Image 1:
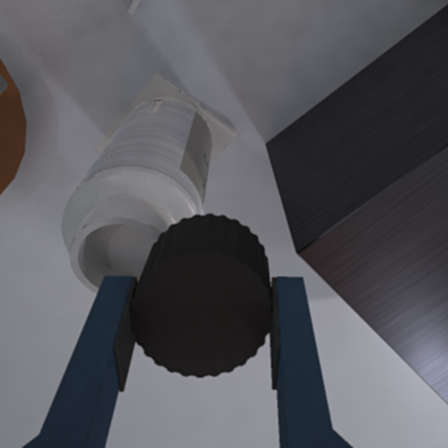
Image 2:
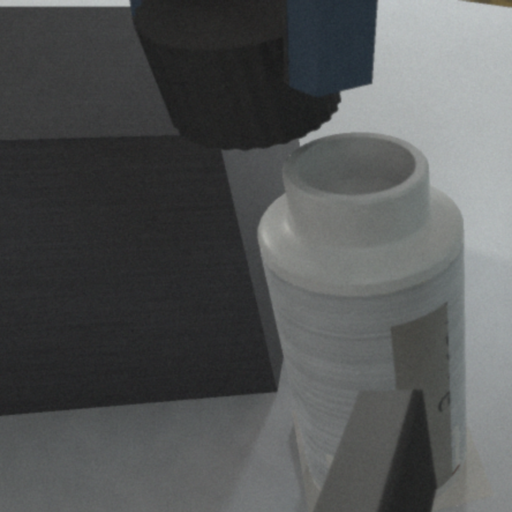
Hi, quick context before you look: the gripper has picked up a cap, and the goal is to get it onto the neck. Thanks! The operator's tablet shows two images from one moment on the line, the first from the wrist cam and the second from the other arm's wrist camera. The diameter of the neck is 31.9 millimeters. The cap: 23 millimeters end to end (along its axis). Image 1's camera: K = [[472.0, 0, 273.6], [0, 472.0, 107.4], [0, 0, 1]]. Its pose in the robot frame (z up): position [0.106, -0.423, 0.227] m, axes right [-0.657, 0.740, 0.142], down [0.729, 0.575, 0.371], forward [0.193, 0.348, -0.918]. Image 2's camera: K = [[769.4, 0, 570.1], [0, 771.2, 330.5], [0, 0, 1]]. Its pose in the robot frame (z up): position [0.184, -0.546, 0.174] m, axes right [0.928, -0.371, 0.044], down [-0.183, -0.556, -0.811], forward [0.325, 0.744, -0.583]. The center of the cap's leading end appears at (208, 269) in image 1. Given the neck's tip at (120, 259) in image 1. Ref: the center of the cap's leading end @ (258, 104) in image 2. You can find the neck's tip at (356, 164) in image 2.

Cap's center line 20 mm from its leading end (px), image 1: (202, 309)
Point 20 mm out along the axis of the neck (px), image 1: (103, 304)
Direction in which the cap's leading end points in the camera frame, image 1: [-0.06, -0.20, 0.98]
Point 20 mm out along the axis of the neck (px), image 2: (346, 77)
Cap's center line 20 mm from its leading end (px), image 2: (233, 19)
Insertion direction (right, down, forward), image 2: [-0.08, 0.75, 0.65]
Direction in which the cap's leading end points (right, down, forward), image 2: [-0.03, 0.68, 0.73]
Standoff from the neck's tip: 6.1 mm
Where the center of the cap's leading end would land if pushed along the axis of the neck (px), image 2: (263, 128)
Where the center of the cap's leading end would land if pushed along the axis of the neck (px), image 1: (209, 257)

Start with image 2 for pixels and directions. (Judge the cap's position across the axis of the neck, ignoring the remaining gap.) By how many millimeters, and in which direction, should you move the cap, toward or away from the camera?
20.4 mm toward the camera

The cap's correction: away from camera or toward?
Toward the camera.

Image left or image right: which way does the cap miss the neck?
Image left

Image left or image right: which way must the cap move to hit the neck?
Image right

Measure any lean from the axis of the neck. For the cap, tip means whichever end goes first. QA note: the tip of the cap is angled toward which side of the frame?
Right

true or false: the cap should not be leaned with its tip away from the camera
true

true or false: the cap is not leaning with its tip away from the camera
false
